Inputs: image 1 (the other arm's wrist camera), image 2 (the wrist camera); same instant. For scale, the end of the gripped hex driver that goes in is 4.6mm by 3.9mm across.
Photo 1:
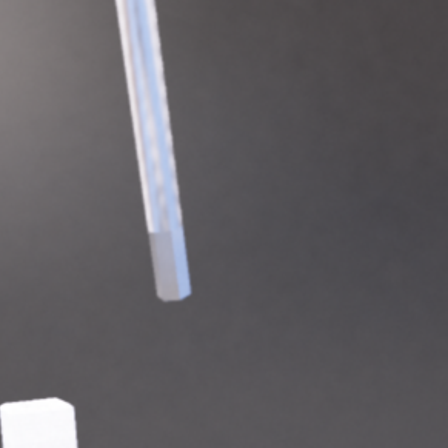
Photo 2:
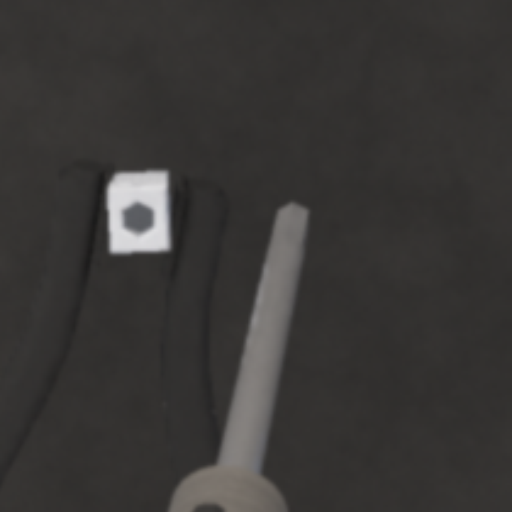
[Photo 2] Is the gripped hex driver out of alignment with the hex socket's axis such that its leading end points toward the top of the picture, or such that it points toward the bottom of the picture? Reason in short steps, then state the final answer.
Leading end at (293, 217)
50 mm back along its center line: (249, 420)
If it were straight, that would be at (326, 275)
The difference has a component of 151.9 px toward the bottom of the picture
At about 9.52 px/mm, that's 151.9 / 9.52 = 16.0 mm
Its rear end leans asin(16.0 / 50) = 19° that way, so its leading end points toward the top of the picture
=> Up
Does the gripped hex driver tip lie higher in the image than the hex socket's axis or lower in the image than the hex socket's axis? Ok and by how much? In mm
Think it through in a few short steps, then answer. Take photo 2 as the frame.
Leading end at (293, 217), hex socket at (138, 219)
Gap along the axis ≈ 12.5 mm
Pushed straight in, it lands at (287, 206)
Its miss has a component of 13.1 px toward the top of the picture
Scale that way ≈ 7.24 px/mm
Offset = 13.1 / 7.24 = 1.8 mm
=> 1.8 mm higher
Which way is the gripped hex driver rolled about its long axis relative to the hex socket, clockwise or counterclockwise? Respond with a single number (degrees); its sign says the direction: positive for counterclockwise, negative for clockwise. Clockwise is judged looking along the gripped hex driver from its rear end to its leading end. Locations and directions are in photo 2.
0
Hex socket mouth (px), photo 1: (35, 404)
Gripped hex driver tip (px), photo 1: (174, 296)
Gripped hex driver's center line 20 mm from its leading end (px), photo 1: (155, 152)
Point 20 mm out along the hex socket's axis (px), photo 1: (22, 253)
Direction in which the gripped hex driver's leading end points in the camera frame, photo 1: [0.18, 0.89, 0.42]
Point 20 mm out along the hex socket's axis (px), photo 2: (134, 238)
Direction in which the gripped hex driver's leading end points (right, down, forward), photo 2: [0.16, -0.53, 0.83]
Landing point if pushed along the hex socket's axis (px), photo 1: (181, 387)
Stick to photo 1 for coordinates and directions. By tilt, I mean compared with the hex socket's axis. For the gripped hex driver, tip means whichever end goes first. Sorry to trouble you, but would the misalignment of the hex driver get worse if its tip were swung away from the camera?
Yes
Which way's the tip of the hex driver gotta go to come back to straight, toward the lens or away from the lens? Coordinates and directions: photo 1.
Toward
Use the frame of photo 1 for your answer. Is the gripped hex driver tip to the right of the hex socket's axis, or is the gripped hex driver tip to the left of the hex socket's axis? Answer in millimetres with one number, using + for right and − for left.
19.7
